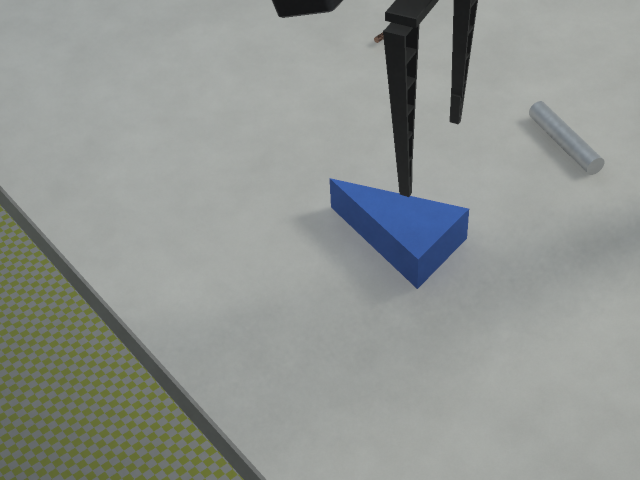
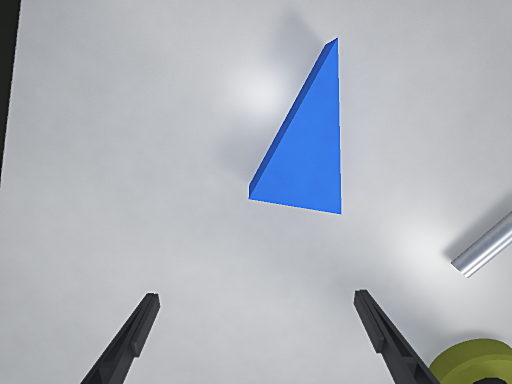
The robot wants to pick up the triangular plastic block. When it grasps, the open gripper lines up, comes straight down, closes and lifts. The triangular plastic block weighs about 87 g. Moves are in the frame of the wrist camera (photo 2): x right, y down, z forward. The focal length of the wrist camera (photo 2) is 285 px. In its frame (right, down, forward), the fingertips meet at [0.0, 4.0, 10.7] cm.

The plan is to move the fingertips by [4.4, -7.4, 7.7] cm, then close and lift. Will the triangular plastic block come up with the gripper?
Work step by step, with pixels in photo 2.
Open fingertips: [268, 139] and [381, 137]
Their height above the table: 2.1 cm
Way in: clear.
The fingers overlap it by 0.9 cm from their tips.
Width at the pads: 3.7 cm
Once gripped, the pads press on it about 15° from head-on.
Weight: about 87 g
Center of mass: [304, 152], 1.1 cm horizontally from the middle of where it's gripped
The pads can hold that.
Answer: Yes.

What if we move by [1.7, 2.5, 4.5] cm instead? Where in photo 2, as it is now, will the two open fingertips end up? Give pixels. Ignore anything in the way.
[220, 314] and [357, 311]

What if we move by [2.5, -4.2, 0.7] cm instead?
[227, 187] and [409, 184]
